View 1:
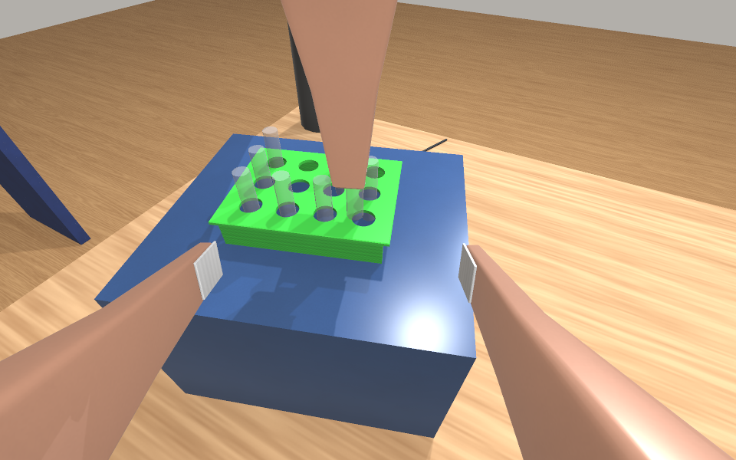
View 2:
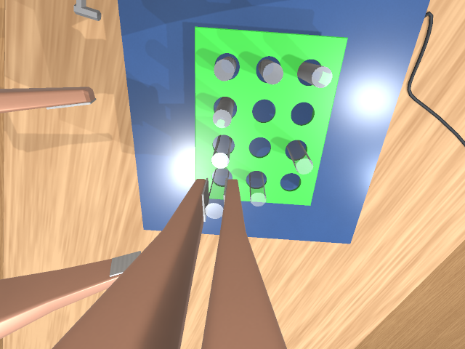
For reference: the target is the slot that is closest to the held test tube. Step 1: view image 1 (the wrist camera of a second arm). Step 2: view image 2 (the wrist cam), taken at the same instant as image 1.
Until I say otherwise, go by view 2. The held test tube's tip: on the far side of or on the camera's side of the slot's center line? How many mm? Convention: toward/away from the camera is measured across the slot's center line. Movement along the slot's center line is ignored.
4.5 mm to the camera's side

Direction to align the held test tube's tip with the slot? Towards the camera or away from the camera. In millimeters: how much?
4.5 mm away
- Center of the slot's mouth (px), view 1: (363, 218)
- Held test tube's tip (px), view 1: (355, 215)
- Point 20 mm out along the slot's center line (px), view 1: (363, 188)
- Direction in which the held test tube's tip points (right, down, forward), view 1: [-0.01, 0.69, 0.72]
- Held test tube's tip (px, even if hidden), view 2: (222, 171)
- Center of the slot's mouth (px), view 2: (222, 177)
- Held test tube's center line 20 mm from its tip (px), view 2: (218, 188)
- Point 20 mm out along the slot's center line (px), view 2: (219, 194)
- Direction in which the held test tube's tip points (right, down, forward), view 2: [0.04, -0.44, 0.90]
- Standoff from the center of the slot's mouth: 1.3 mm
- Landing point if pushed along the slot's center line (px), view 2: (222, 171)
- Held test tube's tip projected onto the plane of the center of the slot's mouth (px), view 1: (355, 217)

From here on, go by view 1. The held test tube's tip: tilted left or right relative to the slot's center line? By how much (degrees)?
0.3° left
